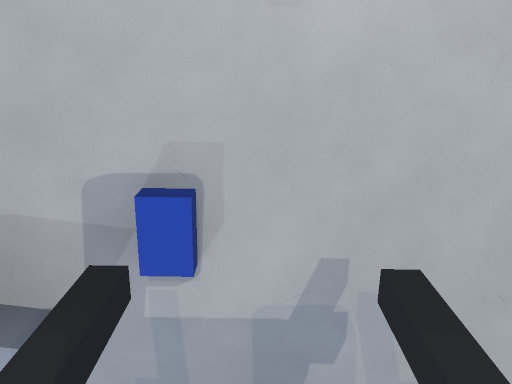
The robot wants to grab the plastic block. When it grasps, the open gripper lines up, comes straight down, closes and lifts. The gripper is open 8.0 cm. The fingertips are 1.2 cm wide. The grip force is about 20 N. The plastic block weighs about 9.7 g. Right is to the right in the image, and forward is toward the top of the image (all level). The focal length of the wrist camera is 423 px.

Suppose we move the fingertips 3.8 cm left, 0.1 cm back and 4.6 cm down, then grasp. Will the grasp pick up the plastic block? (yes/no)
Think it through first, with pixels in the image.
Open fingertips: (72, 229) and (259, 231)
Their height above the table: 0.9 cm
Way in: clear.
The fingers overlap it by 0.4 cm from their tips.
Width at the pads: 2.2 cm
Once gripped, the pads press on it head-on.
Weight: about 9.7 g
Center of mass: (167, 232), 0.2 cm horizontally from the middle of where it's gripped
The pads can hold that.
Answer: yes

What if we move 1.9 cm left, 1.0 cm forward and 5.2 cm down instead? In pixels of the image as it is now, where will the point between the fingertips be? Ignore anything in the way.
(211, 201)

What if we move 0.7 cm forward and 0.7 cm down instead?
(254, 253)
